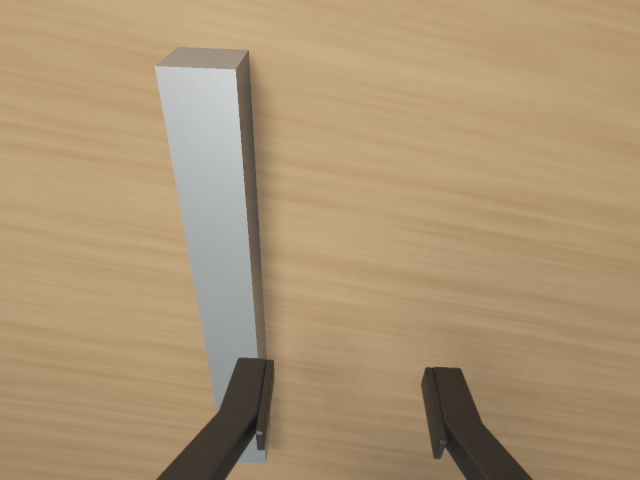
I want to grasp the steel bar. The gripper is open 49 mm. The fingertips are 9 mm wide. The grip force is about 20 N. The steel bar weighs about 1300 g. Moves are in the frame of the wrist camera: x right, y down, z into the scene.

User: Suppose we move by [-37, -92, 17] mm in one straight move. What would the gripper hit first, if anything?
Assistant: The steel bar
